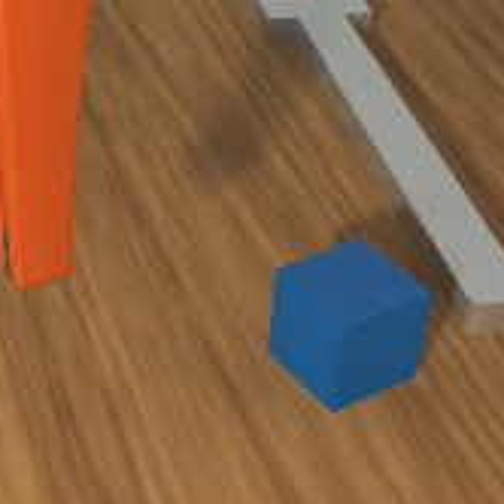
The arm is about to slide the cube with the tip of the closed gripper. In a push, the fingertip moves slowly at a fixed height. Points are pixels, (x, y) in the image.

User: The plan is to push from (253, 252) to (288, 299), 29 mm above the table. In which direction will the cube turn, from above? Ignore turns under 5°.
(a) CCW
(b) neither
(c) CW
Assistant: a
